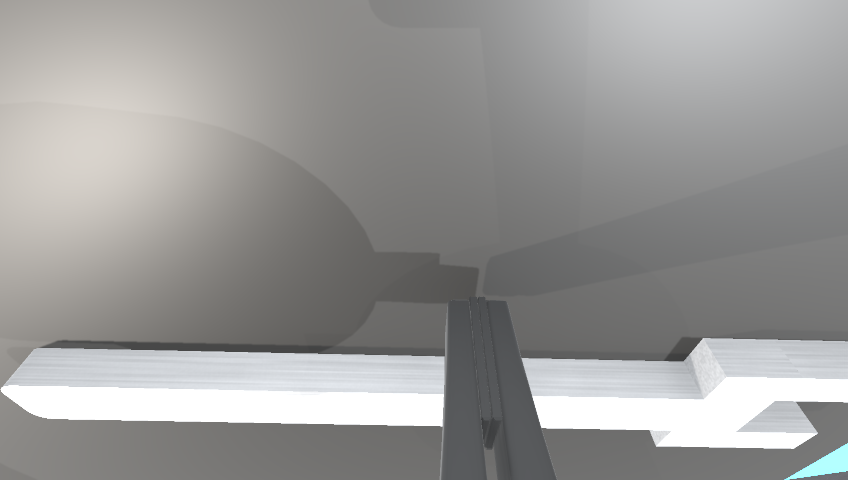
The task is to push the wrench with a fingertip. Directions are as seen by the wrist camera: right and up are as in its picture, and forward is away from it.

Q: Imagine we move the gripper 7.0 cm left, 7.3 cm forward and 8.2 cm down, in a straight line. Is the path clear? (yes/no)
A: no

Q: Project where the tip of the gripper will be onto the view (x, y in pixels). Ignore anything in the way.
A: [296, 468]
